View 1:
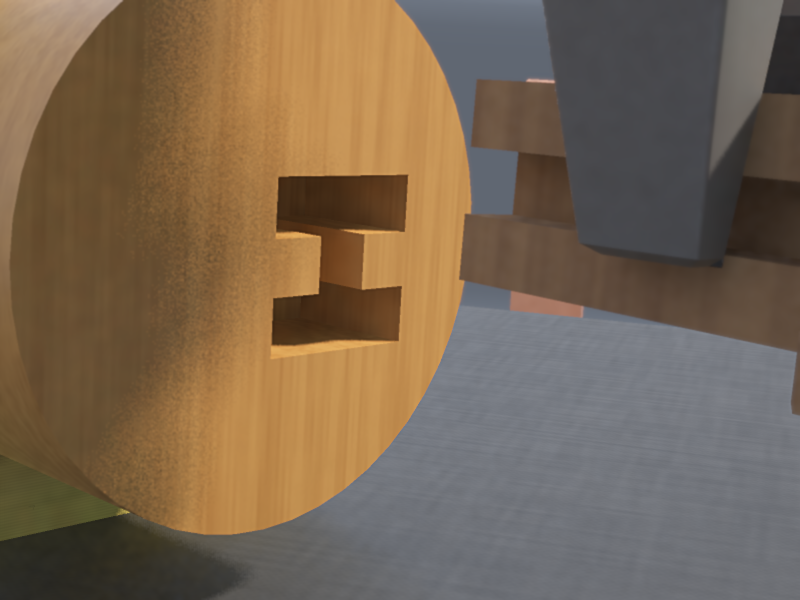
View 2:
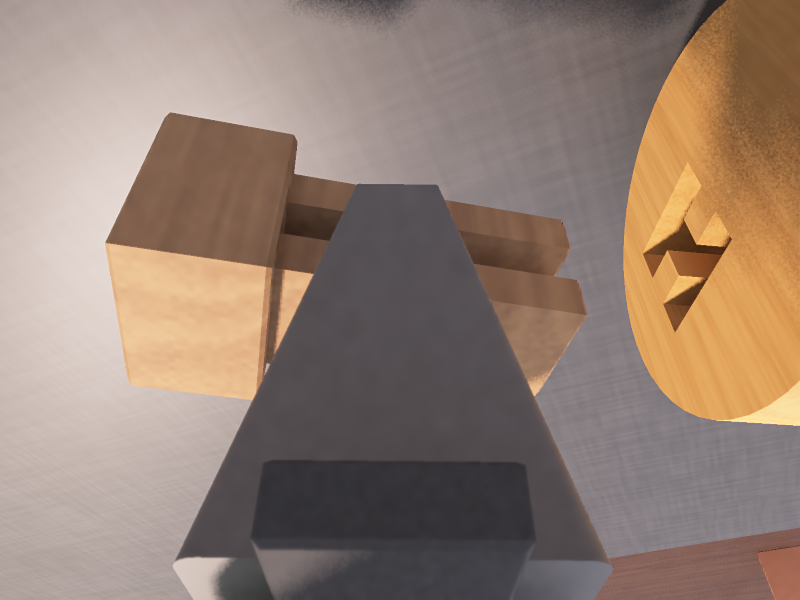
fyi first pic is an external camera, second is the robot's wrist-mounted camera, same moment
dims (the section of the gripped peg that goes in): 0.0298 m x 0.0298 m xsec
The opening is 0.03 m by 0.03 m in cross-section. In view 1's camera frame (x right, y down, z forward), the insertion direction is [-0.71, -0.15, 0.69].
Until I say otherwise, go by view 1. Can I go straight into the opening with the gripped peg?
No. Tilt the gripped peg's tail end 6° away from the viewer, pivoting on its leading end. Shift the gripped peg 17.8 mm toward the bottom of the picture and 6.1 mm toward the viewer. Then guide it straight in.

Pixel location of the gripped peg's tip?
(532, 182)

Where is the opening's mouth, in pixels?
(341, 263)

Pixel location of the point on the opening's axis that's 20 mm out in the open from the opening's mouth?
(427, 280)

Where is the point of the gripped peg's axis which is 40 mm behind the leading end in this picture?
(745, 209)

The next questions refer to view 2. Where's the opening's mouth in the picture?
(681, 247)

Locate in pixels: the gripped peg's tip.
(552, 309)

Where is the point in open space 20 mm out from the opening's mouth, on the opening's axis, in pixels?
(602, 240)

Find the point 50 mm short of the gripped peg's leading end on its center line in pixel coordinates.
(340, 277)

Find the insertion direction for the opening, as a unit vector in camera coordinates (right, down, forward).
[0.99, 0.08, 0.08]

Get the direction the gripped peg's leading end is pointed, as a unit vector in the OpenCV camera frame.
[0.98, 0.14, 0.15]

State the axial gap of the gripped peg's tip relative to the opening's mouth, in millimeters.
33.2 mm

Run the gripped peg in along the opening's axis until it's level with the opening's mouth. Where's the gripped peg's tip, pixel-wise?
(688, 320)

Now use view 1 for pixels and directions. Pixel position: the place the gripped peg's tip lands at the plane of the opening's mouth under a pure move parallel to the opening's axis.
(382, 164)

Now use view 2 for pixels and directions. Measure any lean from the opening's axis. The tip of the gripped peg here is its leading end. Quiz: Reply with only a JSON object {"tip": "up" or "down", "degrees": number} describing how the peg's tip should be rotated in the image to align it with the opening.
{"tip": "up", "degrees": 4}
